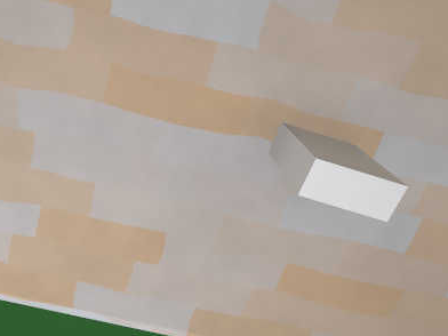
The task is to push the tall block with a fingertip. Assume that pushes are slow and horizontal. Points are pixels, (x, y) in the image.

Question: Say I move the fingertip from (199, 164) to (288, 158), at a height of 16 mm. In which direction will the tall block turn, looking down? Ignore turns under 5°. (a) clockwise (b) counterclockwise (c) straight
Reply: c

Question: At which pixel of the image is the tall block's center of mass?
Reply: (329, 167)
